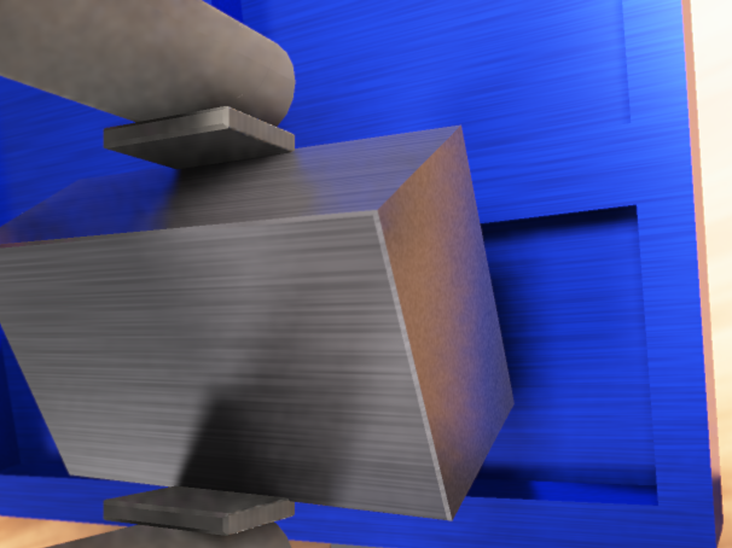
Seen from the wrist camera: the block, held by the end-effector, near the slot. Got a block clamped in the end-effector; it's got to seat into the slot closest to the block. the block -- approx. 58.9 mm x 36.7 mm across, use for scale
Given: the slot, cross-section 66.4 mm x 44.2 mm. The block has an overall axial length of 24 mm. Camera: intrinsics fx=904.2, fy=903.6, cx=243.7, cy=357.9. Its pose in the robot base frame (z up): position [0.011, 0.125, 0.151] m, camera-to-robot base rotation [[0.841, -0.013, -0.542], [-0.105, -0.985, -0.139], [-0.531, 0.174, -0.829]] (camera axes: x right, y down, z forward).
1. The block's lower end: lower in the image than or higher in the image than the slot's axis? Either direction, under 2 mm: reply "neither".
Higher
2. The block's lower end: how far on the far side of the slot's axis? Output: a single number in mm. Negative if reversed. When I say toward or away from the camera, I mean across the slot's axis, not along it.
3
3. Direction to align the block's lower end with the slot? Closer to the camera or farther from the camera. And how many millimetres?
Closer, 3 mm
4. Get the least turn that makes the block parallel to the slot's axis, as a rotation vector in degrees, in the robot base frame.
[-21, 3, 0]
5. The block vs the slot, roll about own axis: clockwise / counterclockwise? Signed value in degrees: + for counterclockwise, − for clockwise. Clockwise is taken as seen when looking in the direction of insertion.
-2.0
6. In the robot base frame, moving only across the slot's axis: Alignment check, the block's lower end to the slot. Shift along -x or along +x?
+x
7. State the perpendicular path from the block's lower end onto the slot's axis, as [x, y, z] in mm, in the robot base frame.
[8.0, -17.6, 0.0]
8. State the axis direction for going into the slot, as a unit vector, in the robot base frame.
[0.00, 0.00, -1.00]
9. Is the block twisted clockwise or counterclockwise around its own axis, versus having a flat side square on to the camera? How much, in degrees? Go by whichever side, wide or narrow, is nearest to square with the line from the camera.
Clockwise, 34.1°
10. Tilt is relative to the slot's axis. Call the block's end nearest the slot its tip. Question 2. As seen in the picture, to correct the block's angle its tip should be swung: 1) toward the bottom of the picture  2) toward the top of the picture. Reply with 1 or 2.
1
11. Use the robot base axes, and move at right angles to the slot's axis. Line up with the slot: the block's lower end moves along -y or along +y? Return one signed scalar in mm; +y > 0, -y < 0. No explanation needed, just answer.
-18
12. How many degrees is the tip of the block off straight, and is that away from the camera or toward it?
8.5°, toward the camera
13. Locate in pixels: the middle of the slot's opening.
(429, 366)
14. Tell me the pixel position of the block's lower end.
(282, 282)
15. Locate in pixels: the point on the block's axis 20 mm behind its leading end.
(205, 356)
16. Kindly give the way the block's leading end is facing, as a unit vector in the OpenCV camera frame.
[0.50, -0.51, 0.70]
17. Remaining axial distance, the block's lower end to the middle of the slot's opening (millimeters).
31 mm
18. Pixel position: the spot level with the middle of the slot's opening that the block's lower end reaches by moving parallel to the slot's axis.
(375, 262)
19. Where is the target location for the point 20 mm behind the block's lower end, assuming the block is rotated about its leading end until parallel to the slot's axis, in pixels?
(198, 299)
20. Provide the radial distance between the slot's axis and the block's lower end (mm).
19 mm
